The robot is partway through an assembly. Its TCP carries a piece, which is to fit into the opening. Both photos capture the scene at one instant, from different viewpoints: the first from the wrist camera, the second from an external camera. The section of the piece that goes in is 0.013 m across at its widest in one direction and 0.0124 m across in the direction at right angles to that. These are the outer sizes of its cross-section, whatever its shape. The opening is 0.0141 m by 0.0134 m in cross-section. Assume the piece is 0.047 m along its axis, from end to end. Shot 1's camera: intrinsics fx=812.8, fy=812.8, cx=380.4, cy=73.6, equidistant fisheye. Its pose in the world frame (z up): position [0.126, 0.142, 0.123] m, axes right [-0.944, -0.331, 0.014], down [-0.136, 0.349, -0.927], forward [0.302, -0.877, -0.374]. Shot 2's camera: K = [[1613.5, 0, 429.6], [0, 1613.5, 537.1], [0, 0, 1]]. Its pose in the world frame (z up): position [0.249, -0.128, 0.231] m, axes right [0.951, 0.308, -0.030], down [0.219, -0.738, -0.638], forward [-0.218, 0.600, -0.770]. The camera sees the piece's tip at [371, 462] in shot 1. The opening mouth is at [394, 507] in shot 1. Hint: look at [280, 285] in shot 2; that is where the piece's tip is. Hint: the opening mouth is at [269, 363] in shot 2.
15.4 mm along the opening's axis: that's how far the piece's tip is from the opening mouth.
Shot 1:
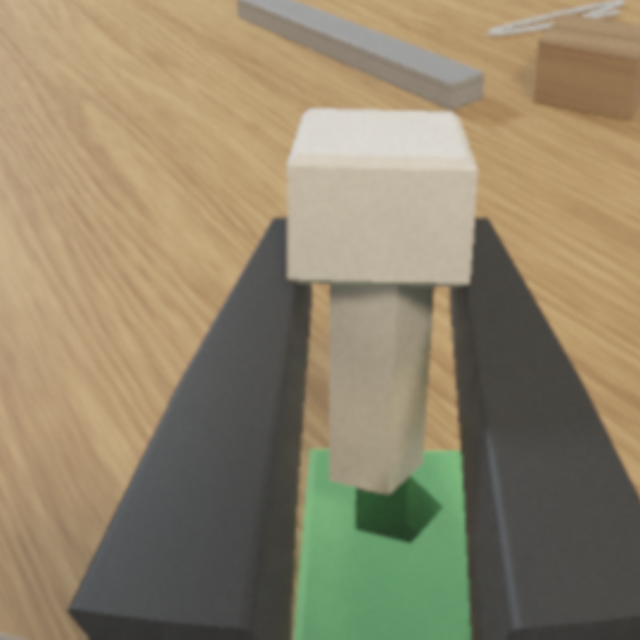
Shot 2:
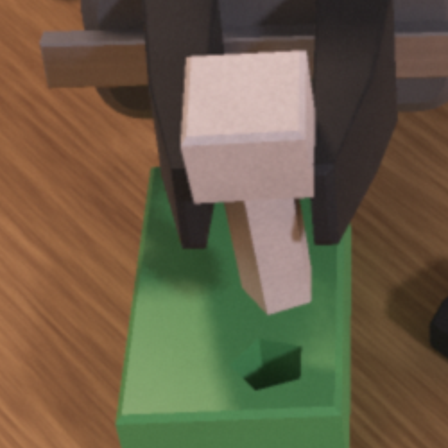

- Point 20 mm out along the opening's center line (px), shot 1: [398, 419]
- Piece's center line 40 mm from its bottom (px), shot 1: [380, 188]
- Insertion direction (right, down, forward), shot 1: [-0.01, 0.93, 0.37]
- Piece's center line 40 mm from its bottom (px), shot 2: [249, 124]
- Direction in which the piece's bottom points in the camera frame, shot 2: [0.04, 0.51, 0.86]
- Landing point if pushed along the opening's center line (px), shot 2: [288, 348]
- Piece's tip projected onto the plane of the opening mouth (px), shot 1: [371, 527]
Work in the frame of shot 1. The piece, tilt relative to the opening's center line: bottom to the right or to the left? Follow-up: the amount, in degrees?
Left, 1 deg
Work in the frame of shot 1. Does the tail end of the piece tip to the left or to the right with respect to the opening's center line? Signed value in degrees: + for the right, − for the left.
1
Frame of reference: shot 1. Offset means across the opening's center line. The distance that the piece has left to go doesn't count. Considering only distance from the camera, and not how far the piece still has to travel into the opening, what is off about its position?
It is too close to the camera
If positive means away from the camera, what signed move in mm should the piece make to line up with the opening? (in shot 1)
+4.1 mm
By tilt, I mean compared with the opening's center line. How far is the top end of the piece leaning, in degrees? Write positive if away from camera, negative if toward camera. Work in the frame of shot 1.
+9°
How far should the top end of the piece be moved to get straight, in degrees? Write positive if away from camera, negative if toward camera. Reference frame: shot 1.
-9°
